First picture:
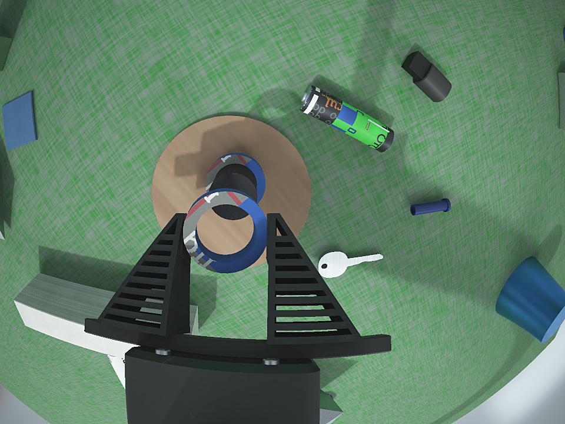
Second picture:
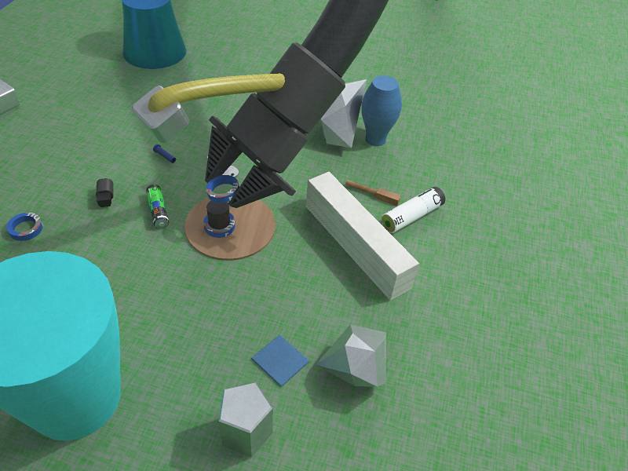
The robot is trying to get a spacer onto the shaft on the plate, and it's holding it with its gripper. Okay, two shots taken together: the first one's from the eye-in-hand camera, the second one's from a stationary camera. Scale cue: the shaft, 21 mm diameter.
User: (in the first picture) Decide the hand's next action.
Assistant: Swing the spacer's tail end 5.1° left and 7.9° to the far side, pivoting on its leading end. Move the spacer 7 mm to the near side. Then slide it straight on.
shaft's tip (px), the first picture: [232, 197]
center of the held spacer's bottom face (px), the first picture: [225, 228]
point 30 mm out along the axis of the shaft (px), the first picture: [226, 226]
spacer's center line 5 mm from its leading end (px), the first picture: [225, 232]
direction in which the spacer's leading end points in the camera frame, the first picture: [-0.23, -0.24, 0.94]
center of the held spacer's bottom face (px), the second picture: [223, 191]
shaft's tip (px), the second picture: [217, 206]
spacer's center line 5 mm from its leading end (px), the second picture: [222, 187]
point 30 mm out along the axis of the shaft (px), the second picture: [215, 183]
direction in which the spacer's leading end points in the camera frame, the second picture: [0.11, 0.67, 0.73]
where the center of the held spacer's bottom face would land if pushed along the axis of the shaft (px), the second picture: [224, 204]
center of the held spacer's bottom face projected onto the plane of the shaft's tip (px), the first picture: [228, 212]
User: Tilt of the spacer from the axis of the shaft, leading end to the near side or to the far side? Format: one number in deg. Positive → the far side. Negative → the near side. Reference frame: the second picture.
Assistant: -2.3
